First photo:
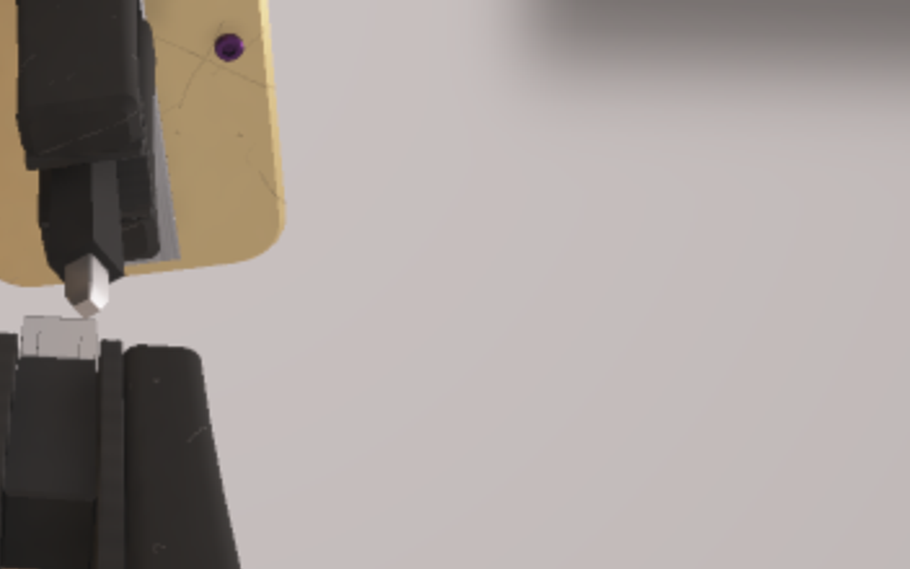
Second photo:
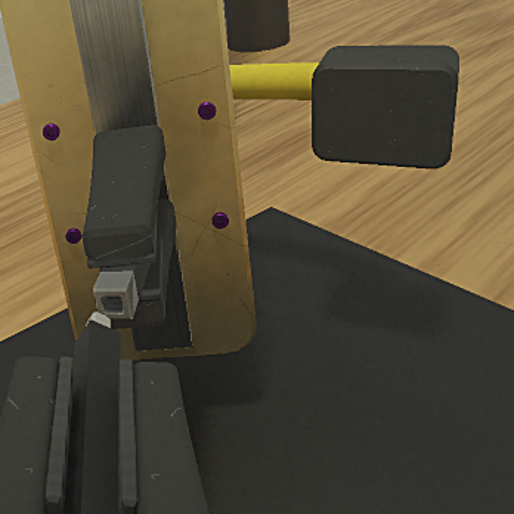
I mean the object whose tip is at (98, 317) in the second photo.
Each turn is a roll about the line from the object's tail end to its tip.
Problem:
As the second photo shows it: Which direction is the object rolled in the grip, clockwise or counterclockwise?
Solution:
clockwise
